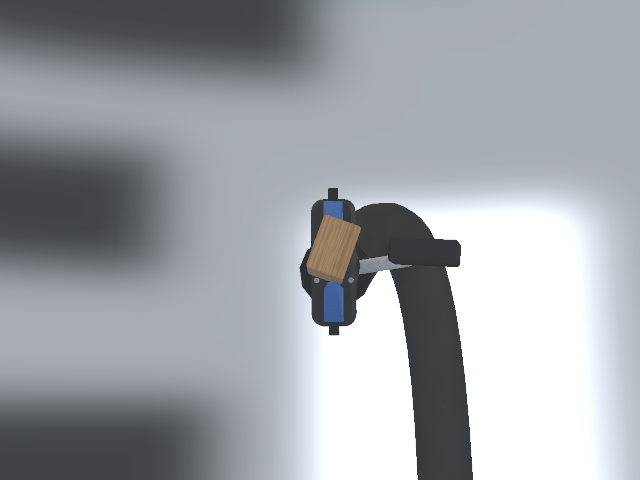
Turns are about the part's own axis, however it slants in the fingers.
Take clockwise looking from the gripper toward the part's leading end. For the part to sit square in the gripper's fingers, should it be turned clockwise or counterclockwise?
clockwise
